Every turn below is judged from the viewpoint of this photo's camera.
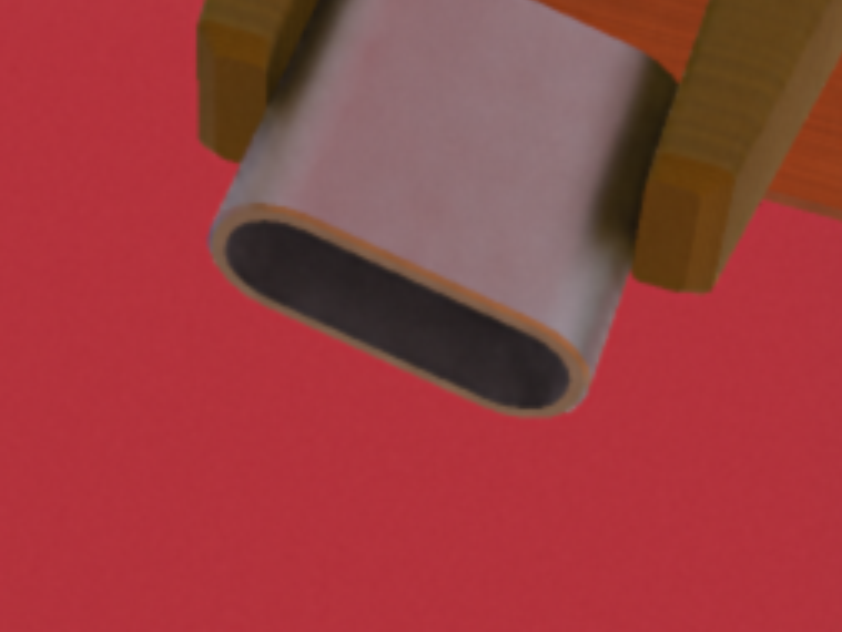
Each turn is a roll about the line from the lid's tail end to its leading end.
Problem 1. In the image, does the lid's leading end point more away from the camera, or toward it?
toward

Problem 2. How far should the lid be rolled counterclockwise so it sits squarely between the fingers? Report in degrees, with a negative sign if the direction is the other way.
15

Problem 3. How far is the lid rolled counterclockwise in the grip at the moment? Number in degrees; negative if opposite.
-15
